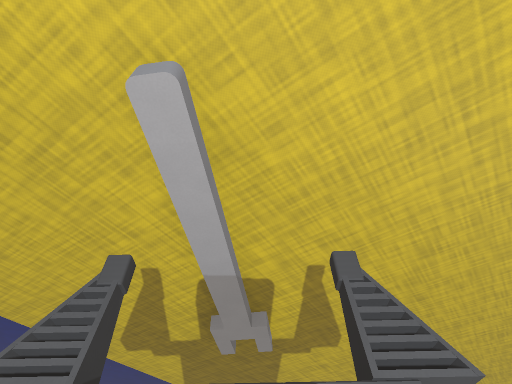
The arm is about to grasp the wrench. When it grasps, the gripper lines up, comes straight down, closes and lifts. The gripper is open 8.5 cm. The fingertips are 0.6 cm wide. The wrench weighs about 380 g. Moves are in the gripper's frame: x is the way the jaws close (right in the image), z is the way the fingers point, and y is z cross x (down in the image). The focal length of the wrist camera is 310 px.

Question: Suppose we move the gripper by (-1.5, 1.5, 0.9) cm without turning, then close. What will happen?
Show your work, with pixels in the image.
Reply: Open fingertips: (116, 263) and (290, 260)
Their height above the table: 1.8 cm
Way in: clear.
Between the pads: nothing. They close 0.8 cm short of it.
Answer: The fingers miss it, and close on air.
